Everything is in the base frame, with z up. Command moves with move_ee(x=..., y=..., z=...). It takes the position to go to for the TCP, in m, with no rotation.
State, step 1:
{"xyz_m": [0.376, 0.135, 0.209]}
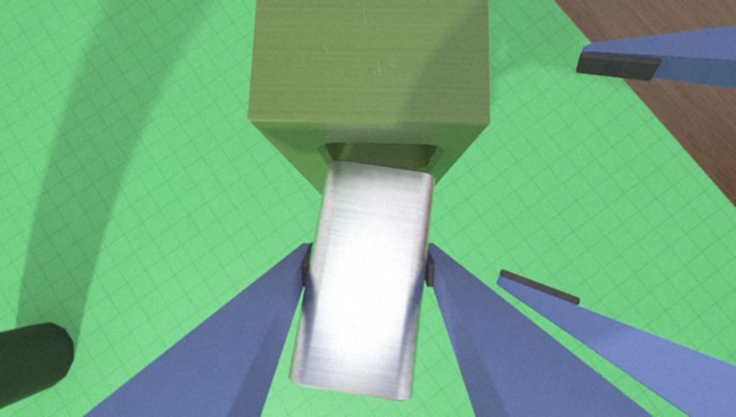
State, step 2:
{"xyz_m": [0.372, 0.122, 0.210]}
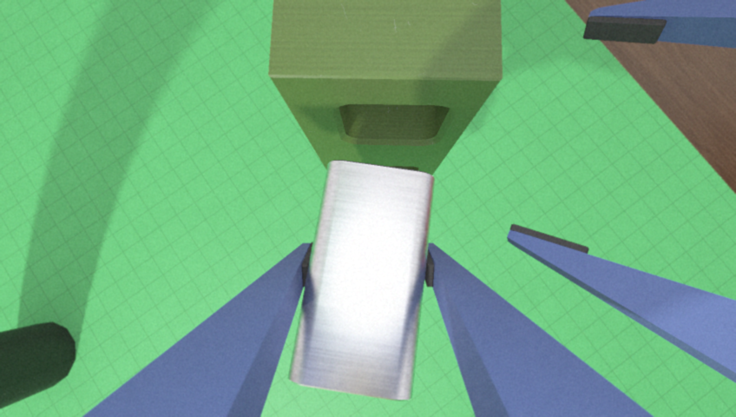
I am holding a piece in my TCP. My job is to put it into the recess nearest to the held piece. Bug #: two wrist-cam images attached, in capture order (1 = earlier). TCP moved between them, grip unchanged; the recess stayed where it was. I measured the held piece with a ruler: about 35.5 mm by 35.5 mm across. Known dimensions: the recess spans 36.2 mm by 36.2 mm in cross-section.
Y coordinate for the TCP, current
0.122 m
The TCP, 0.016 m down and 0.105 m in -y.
move_ee(x=0.372, y=0.017, z=0.194)
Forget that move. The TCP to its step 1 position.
move_ee(x=0.376, y=0.135, z=0.209)
